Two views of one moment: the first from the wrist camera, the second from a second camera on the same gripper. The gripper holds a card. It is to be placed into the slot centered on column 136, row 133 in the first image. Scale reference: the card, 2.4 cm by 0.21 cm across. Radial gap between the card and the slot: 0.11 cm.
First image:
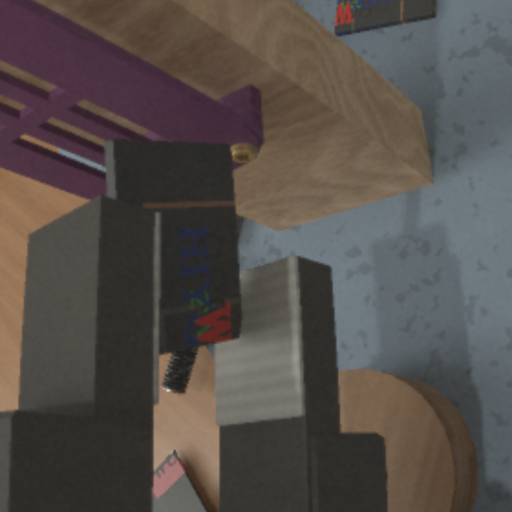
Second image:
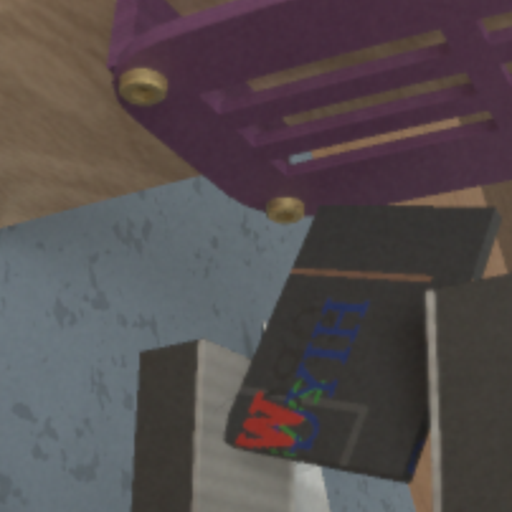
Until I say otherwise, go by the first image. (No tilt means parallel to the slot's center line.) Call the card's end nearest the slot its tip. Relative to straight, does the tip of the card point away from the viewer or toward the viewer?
toward
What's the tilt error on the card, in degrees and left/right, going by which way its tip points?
4° left
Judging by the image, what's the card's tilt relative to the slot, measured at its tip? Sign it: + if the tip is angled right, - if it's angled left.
-4°
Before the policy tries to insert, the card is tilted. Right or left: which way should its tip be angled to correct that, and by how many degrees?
Right, 4 degrees
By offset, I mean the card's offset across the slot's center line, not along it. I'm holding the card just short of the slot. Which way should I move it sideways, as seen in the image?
Left.
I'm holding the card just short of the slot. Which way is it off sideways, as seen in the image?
Right.
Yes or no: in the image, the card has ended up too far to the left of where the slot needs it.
No
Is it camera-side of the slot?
Yes.
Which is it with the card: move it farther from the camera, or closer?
Move it farther from the camera, 5.5 mm.
